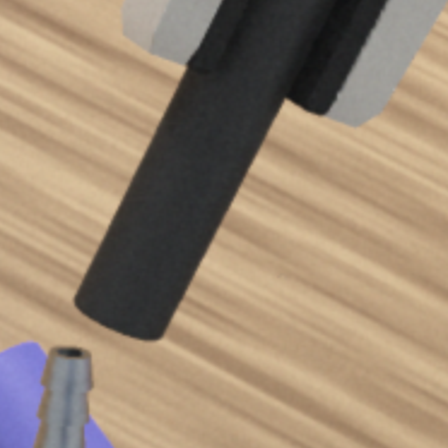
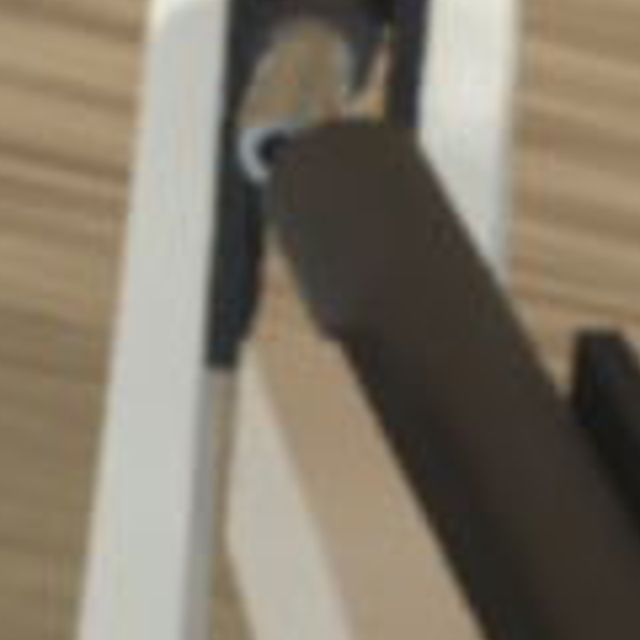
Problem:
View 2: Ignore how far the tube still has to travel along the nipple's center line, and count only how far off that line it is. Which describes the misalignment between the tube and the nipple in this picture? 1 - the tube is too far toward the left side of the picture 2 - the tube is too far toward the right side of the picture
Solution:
2

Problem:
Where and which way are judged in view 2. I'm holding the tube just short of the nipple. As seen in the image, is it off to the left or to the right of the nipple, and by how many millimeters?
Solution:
To the right, 3.6 mm

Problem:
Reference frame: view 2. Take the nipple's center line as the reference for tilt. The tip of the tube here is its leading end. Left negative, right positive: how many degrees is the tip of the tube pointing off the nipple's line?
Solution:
-19°
